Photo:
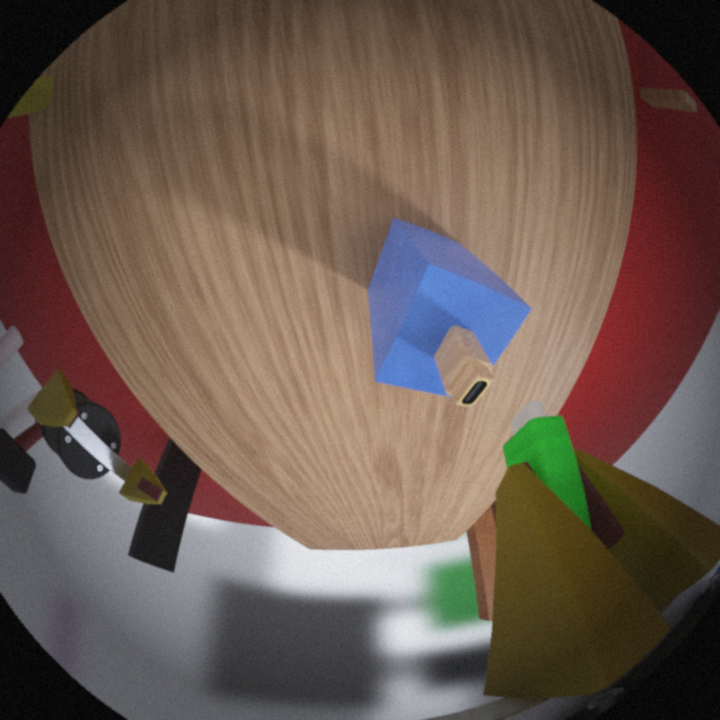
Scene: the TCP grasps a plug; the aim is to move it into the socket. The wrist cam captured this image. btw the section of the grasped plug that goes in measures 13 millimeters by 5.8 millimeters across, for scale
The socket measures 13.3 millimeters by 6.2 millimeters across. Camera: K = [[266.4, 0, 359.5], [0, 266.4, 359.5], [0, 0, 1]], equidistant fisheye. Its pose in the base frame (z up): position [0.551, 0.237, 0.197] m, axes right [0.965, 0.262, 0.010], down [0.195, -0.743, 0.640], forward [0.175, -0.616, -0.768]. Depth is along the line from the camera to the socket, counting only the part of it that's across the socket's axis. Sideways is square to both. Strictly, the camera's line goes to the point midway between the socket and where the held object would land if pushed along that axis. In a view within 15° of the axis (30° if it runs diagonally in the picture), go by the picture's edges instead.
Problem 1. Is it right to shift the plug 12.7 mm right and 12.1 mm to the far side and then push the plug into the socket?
No. That move goes the wrong way. Swing the plug's back end 8 deg right and 7 deg to the near side, pivoting on its tip. Roll it 17 deg clockwise, as seen from its back end. Move the plug 12.7 mm left and 12.1 mm to the far side. Then push it straight in.
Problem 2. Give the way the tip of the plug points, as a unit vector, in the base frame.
[-0.01, 0.18, -0.98]
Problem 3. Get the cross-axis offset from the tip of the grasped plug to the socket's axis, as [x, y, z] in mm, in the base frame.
[1.7, -17.5, 0.0]
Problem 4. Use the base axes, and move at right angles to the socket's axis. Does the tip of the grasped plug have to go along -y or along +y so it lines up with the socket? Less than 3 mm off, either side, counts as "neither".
-y
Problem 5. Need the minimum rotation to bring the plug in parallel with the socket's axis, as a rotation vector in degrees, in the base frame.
[-10, -1, 0]
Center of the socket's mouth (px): (474, 393)
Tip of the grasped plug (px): (525, 412)
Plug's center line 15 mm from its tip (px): (539, 462)
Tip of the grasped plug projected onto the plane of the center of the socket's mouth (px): (495, 357)
